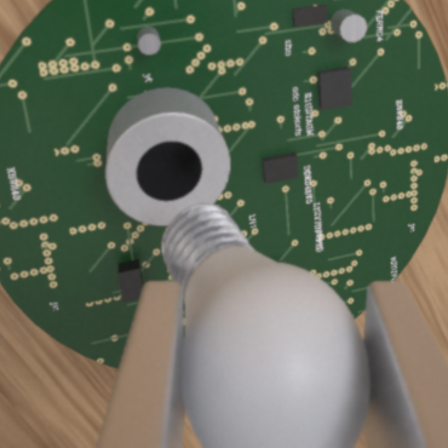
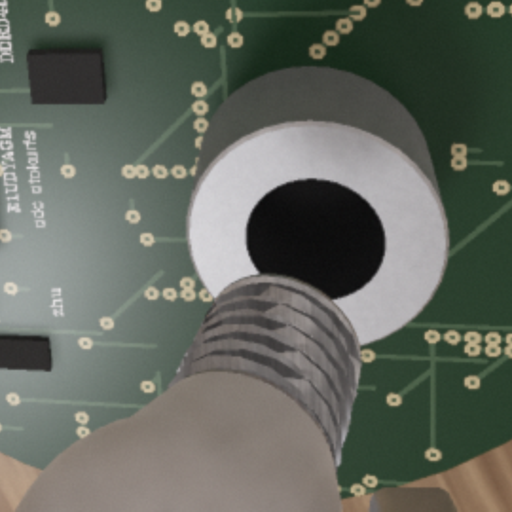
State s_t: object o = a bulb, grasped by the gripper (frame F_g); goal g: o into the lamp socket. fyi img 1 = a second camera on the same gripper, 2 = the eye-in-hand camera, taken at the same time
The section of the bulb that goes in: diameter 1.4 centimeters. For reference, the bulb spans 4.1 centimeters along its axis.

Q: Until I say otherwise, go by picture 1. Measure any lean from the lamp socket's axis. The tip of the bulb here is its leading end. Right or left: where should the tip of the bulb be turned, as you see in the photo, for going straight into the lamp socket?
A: right
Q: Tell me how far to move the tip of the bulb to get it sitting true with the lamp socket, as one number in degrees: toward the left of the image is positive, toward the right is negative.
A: -12°
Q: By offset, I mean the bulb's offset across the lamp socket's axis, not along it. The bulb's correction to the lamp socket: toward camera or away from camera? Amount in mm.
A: Toward camera, 2.4 mm.
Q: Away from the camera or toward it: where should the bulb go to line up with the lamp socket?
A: Toward it
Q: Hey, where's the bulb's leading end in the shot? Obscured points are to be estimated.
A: (196, 236)
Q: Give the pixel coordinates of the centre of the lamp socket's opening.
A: (169, 171)
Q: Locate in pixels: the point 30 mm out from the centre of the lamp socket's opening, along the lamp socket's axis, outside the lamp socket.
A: (185, 267)
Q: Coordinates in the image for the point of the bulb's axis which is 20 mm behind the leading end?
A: (243, 314)
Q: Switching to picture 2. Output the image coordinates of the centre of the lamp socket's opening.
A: (314, 240)
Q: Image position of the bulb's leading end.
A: (283, 340)
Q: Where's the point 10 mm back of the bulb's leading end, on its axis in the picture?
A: (254, 417)
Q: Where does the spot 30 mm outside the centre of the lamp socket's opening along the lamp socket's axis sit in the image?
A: (321, 446)
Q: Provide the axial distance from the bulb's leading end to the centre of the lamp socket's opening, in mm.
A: 20.1 mm
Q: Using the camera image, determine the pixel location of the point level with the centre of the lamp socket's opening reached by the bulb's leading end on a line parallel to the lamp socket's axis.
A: (285, 220)
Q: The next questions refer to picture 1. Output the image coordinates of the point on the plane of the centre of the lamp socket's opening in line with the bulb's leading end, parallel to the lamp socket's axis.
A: (184, 178)
